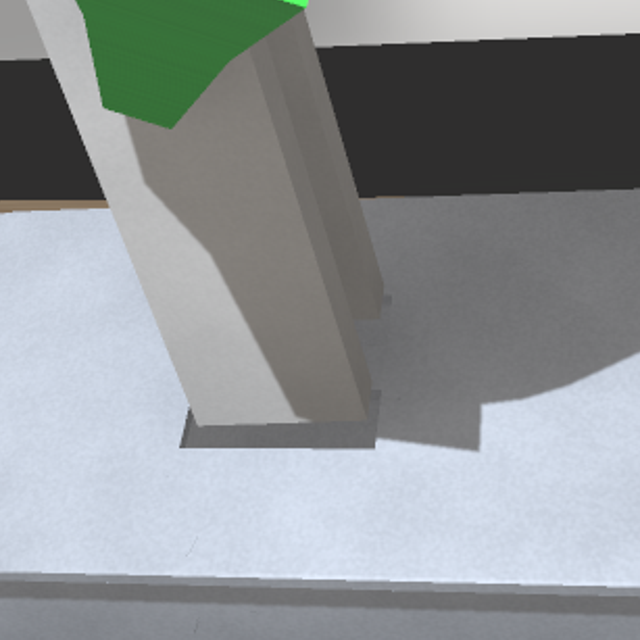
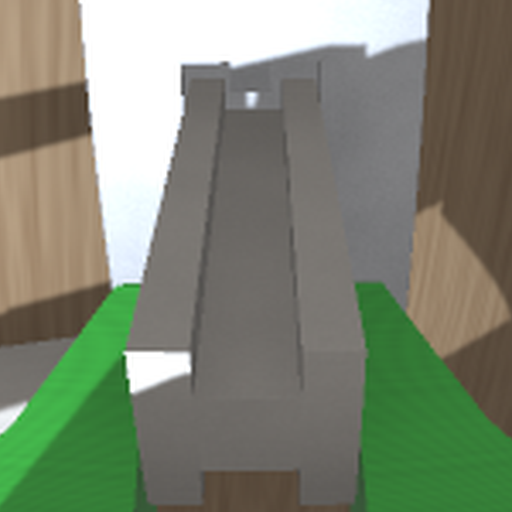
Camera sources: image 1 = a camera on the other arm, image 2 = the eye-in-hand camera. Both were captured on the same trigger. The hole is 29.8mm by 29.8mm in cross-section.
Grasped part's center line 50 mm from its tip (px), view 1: [209, 106]
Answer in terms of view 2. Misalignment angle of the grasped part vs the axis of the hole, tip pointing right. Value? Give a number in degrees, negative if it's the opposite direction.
0
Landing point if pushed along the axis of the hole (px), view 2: [254, 130]
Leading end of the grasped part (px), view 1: [293, 353]
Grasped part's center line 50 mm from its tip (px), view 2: [251, 259]
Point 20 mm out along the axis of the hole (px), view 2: [251, 169]
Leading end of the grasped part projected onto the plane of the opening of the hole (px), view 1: [297, 365]
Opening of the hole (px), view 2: [251, 125]
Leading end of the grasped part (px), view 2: [254, 135]
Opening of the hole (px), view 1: [289, 368]
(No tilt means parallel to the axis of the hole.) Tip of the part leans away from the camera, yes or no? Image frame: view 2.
Yes
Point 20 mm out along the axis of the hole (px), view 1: [265, 276]
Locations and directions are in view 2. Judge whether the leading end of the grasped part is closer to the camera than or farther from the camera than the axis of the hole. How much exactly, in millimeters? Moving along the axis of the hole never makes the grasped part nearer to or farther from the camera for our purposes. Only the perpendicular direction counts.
Farther, 1.1 mm
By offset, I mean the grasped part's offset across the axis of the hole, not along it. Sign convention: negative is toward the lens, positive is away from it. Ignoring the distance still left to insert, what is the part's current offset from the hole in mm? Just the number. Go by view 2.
1.1
